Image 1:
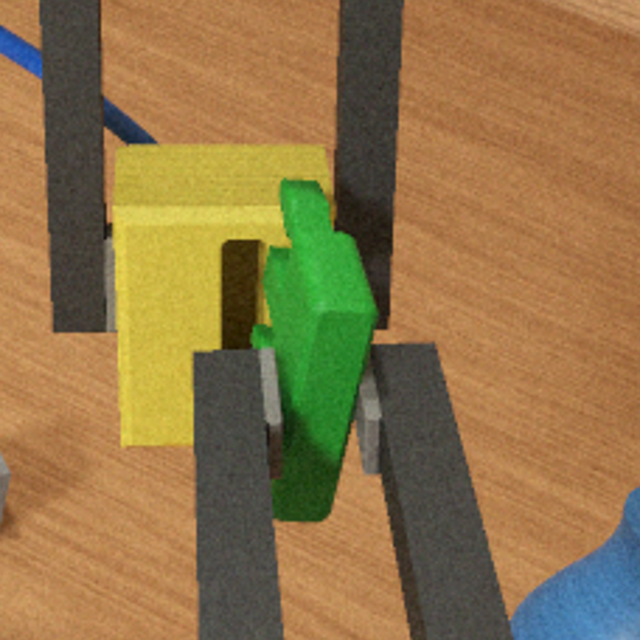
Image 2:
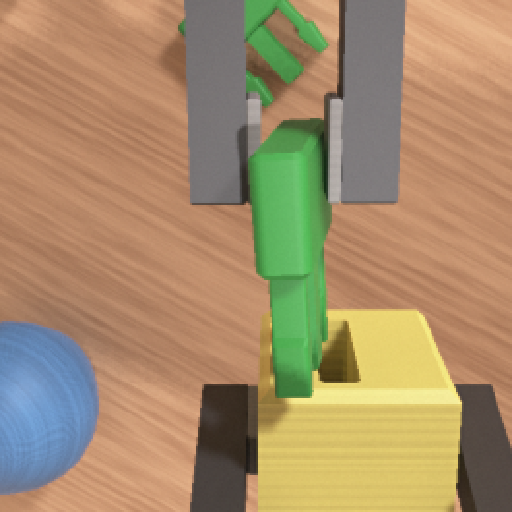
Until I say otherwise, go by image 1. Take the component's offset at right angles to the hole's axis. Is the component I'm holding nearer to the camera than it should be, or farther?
It's nearer than it should be.
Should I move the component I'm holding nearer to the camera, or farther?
I should move it farther.
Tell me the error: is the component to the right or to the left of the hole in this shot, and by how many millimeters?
To the right, 7.7 millimeters
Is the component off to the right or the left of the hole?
It's off to the right.
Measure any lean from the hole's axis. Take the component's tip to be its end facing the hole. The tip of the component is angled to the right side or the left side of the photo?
It is angled to the left side.
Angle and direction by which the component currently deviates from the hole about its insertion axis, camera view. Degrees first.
8° clockwise
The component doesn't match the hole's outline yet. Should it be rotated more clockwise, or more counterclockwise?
It should be rotated more counterclockwise.
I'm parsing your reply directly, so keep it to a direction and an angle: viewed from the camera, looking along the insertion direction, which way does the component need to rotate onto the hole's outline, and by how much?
counterclockwise 8°
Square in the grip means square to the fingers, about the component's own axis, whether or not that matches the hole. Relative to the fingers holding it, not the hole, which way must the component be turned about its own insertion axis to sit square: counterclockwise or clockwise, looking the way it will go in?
Counterclockwise
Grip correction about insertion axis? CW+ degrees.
-10°
